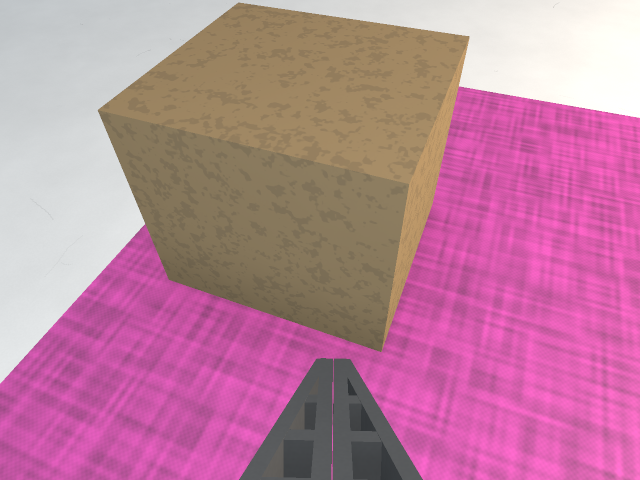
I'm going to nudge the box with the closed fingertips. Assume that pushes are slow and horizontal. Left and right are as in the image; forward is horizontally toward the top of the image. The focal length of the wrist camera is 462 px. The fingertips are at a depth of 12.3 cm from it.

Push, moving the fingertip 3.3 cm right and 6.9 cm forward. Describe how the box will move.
It slides, and turns counterclockwise by about 30° (seen from above).
